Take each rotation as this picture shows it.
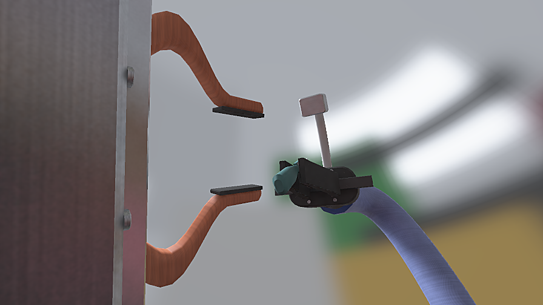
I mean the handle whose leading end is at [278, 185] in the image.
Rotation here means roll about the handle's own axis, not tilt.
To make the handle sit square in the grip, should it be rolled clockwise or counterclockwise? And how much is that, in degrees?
clockwise, 10°

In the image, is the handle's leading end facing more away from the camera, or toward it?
toward
